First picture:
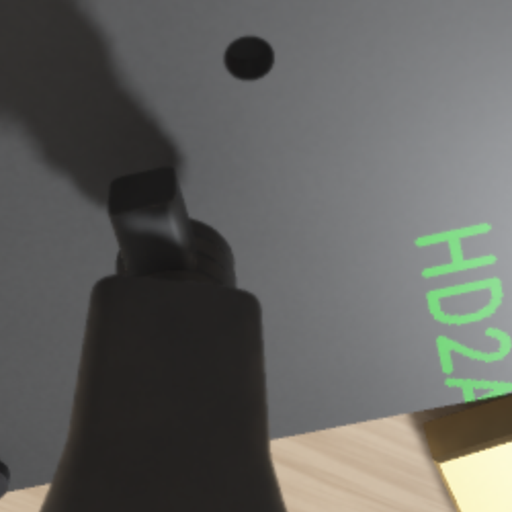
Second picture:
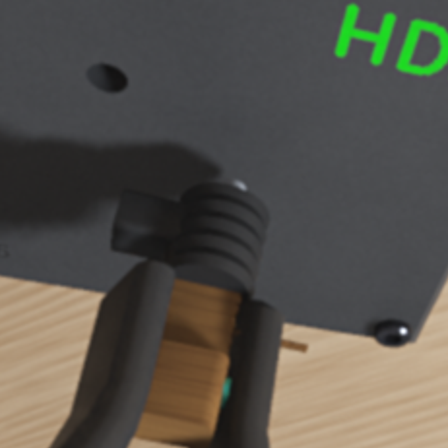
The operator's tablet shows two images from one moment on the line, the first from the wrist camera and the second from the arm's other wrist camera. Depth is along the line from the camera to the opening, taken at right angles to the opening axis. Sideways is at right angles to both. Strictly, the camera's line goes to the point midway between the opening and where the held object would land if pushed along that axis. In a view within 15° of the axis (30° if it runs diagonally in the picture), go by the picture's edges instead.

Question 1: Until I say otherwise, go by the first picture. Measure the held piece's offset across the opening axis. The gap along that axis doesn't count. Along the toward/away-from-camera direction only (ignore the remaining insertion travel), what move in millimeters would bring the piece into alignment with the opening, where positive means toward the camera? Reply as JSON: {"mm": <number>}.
{"mm": 20}

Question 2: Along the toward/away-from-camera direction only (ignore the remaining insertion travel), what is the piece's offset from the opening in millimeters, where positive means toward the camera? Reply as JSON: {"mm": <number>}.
{"mm": -20}

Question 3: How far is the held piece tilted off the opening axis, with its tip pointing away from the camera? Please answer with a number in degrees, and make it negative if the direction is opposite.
3.0

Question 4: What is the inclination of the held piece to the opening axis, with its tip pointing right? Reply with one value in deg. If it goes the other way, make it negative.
-0.6

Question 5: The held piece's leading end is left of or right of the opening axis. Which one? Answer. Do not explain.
Left

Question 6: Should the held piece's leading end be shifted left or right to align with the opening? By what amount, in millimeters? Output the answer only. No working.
9 mm right

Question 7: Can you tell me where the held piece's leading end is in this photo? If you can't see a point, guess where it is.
(174, 241)

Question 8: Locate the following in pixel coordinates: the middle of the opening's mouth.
(248, 58)

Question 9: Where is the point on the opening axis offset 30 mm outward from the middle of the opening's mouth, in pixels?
(275, 238)

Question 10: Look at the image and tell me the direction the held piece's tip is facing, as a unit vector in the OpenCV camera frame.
[0.00, -0.37, 0.93]

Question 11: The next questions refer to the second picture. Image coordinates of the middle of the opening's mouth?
(107, 78)

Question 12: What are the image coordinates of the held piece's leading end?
(230, 188)

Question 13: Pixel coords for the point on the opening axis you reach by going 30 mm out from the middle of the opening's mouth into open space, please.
(51, 265)

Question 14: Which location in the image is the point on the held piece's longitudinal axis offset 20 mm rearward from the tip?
(201, 303)

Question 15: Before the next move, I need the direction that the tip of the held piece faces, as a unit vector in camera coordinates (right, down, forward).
[0.05, -0.78, 0.63]

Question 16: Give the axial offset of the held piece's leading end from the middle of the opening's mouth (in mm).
4

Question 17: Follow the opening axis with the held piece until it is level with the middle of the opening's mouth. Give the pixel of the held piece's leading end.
(234, 169)

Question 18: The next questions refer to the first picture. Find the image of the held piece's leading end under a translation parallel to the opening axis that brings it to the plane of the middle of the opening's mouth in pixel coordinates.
(174, 221)

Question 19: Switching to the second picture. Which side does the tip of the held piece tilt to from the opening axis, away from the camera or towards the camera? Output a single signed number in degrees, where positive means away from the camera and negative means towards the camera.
1.0
